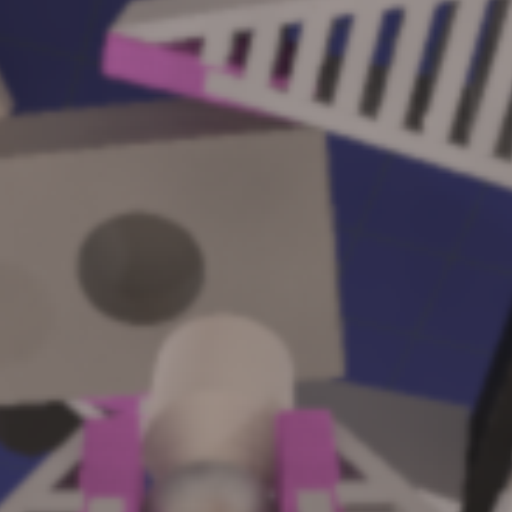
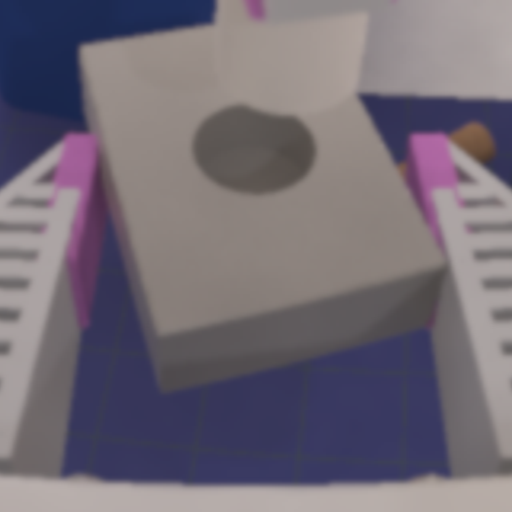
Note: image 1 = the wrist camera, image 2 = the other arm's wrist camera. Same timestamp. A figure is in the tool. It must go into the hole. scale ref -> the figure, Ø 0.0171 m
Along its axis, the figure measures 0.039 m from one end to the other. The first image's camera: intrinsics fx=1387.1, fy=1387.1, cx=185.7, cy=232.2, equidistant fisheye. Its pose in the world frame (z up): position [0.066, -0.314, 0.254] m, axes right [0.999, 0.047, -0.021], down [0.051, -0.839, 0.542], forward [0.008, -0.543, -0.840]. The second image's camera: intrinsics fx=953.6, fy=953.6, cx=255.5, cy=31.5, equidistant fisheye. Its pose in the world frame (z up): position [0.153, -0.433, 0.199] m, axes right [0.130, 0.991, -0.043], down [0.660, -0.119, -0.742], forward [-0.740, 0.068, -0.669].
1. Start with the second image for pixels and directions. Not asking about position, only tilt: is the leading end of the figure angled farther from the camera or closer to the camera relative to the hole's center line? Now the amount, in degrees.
Closer, 2°

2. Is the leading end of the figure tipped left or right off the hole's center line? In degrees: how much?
Right, 1°

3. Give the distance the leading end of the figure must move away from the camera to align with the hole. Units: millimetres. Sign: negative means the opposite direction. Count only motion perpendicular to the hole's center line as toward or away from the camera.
+11.8

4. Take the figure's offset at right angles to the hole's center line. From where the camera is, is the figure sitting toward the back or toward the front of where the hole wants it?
front

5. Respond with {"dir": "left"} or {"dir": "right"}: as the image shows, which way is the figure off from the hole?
{"dir": "right"}

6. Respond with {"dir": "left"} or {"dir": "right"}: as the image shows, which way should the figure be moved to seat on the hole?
{"dir": "left"}
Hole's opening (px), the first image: [140, 270]
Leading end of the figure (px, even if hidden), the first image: [225, 371]
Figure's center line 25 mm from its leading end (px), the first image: [212, 495]
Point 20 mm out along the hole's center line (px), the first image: [130, 344]
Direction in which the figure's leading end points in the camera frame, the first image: [0.08, -0.45, 0.89]
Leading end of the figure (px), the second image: [287, 69]
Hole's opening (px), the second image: [254, 146]
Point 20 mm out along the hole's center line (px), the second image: [262, 44]
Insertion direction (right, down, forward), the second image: [-0.05, 0.76, 0.64]
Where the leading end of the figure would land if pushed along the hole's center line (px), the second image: [272, 210]
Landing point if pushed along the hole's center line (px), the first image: [227, 269]
